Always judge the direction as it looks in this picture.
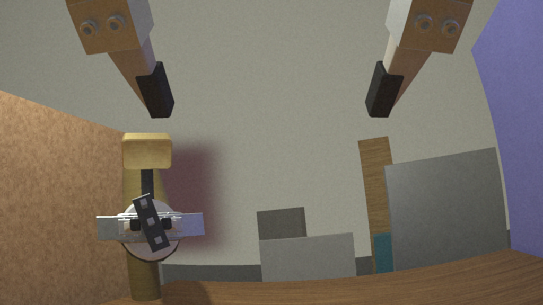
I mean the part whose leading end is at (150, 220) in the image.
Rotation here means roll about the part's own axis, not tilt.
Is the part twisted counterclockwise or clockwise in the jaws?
counterclockwise
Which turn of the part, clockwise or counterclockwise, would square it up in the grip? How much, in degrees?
clockwise, 18°
